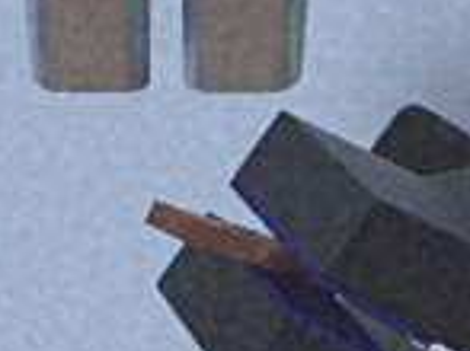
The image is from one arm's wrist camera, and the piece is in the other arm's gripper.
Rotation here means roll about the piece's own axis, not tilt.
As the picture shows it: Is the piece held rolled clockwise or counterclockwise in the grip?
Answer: Counterclockwise
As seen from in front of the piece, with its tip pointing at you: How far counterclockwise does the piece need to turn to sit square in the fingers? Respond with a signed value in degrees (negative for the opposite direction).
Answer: -13
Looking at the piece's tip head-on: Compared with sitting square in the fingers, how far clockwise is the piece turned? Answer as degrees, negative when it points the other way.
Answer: -13
